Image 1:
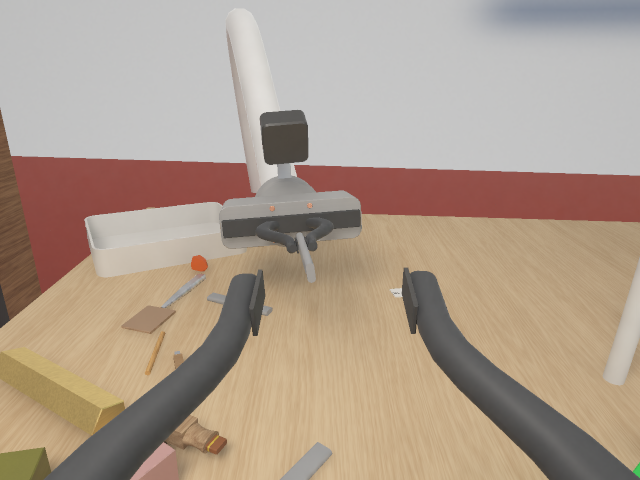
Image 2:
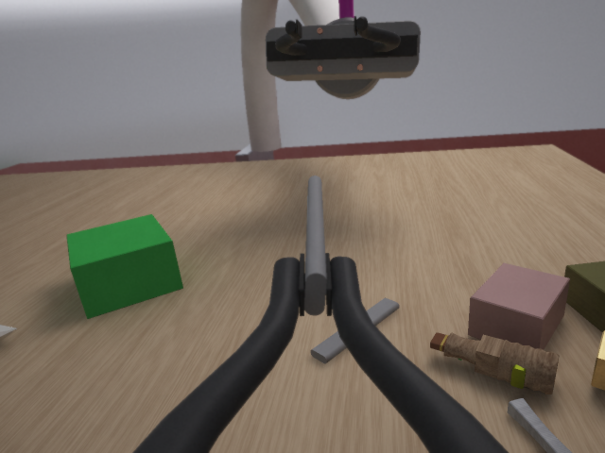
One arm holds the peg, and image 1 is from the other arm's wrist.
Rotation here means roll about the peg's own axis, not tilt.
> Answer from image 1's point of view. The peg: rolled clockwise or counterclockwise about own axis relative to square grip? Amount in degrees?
Counterclockwise, 4.0°

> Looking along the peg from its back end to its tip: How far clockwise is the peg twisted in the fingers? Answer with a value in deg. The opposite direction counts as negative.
4.0

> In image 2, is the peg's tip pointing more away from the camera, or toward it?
Away
